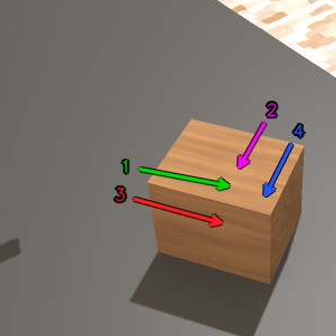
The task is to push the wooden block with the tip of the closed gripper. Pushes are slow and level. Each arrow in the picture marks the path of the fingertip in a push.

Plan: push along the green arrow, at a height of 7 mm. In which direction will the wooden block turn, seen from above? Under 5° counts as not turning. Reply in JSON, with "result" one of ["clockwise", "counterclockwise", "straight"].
{"result": "clockwise"}
